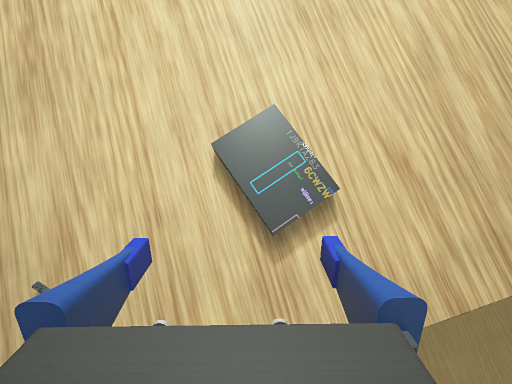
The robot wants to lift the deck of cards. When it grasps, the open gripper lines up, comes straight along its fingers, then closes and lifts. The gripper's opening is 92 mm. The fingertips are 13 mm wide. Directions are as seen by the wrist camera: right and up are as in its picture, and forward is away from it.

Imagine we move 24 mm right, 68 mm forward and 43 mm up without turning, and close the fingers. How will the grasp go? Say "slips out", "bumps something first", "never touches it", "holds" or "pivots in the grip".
bumps something first

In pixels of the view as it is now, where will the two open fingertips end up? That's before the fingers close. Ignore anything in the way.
[215, 178] and [328, 177]

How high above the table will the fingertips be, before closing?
17 mm

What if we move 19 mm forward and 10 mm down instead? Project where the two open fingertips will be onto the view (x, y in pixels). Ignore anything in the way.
[163, 259] and [312, 257]

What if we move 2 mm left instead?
[148, 250] and [317, 248]

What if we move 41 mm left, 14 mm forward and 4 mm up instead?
[91, 238] and [246, 236]

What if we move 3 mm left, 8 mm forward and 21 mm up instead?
[151, 210] and [311, 209]

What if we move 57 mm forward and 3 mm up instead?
[181, 228] and [301, 227]

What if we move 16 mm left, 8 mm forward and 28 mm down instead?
[129, 294] and [289, 293]

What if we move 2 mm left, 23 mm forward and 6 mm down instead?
[162, 251] and [307, 249]

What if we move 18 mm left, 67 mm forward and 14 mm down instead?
[163, 248] and [277, 247]
